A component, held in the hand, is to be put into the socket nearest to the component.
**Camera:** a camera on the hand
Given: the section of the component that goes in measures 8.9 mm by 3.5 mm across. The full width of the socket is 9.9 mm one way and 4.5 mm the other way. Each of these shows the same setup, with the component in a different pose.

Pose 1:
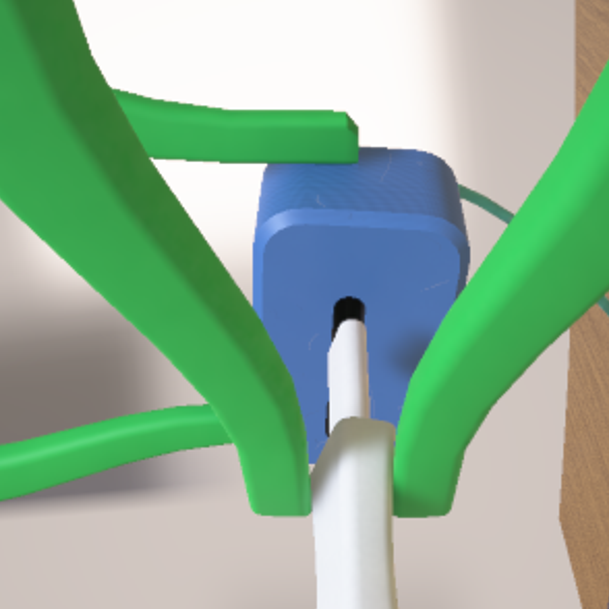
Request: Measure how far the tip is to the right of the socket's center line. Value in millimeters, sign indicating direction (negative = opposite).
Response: 0
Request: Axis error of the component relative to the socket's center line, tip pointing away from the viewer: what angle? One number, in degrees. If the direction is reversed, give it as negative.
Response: -11
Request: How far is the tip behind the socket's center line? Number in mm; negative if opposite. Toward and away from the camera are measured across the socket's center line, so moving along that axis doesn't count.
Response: -3
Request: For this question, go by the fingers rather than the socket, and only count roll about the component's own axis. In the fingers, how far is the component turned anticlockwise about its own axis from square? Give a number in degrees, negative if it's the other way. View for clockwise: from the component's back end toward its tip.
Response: -16
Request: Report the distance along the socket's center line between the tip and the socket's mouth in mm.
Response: 7 mm

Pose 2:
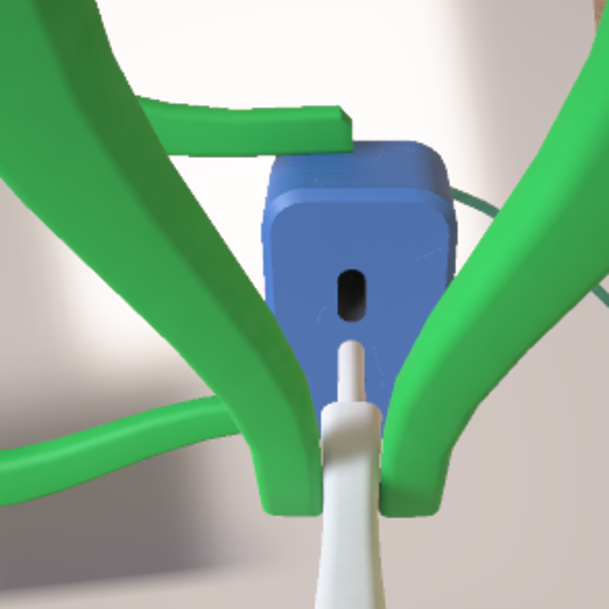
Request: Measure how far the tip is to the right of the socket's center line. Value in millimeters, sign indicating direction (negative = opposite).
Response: 0
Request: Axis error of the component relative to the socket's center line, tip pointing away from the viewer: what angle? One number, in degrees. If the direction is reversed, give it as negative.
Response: 0
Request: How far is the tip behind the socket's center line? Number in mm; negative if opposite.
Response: 0
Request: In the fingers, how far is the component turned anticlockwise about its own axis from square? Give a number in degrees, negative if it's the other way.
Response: 0
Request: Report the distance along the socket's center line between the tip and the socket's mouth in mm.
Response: 18 mm
